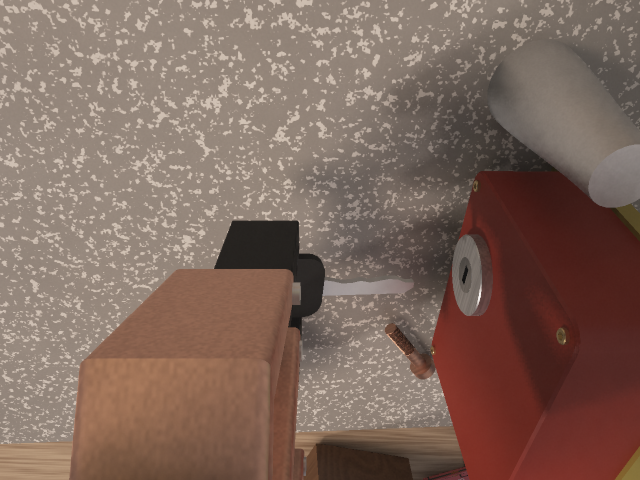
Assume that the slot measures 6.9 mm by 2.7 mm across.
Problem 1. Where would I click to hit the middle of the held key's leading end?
(412, 283)
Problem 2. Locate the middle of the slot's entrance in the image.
(465, 275)
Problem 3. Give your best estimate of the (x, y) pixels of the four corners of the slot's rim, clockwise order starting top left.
(466, 264), (468, 270), (464, 285), (461, 279)
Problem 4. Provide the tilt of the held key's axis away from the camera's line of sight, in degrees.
68
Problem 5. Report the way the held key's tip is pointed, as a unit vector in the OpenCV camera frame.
[0.97, -0.01, 0.23]
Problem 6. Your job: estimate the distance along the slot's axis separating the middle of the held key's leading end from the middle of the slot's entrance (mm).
19
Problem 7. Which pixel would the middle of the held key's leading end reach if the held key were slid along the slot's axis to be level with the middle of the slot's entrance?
(468, 282)
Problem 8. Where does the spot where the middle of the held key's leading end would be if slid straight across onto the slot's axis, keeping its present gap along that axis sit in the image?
(410, 275)
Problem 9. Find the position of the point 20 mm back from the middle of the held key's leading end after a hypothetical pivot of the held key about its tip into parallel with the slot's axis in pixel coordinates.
(353, 283)
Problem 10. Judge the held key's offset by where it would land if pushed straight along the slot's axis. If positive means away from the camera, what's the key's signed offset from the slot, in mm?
-3 mm
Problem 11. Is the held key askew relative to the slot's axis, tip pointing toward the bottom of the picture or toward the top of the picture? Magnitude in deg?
1° up
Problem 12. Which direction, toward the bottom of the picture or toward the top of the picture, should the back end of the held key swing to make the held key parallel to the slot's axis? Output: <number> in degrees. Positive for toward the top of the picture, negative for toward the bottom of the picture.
1
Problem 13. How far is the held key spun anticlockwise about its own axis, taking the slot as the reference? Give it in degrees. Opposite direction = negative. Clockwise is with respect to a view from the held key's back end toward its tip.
8
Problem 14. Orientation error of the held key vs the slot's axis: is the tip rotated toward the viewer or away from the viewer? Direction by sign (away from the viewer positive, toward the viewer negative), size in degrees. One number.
7
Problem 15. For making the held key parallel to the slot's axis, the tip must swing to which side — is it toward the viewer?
Yes
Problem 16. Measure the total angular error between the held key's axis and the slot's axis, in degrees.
7
